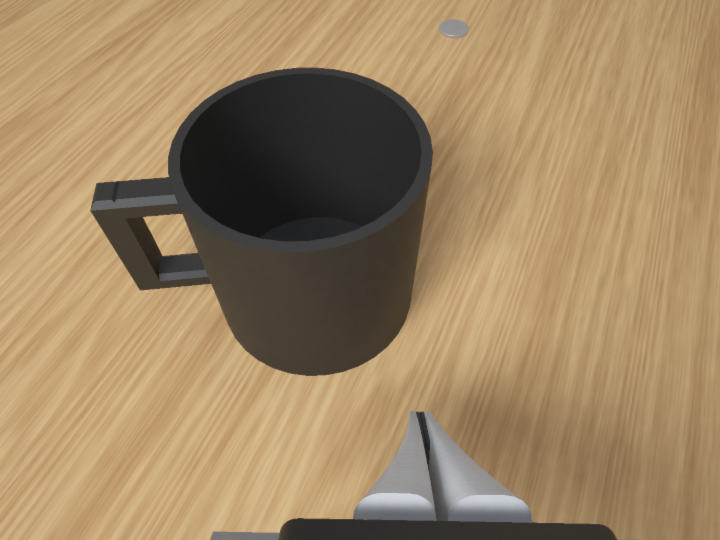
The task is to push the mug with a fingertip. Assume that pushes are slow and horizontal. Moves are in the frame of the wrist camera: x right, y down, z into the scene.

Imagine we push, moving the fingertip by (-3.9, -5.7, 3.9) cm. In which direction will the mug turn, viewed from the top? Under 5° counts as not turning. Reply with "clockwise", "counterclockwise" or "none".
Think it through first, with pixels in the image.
The push goes from (418, 431) to (303, 248).
In the image, it goes mostly up.
The center of mass is at (296, 242).
The push's line passes through the center of mass.
Pushing up, through the center of mass, slides it with almost no turn.
Answer: none
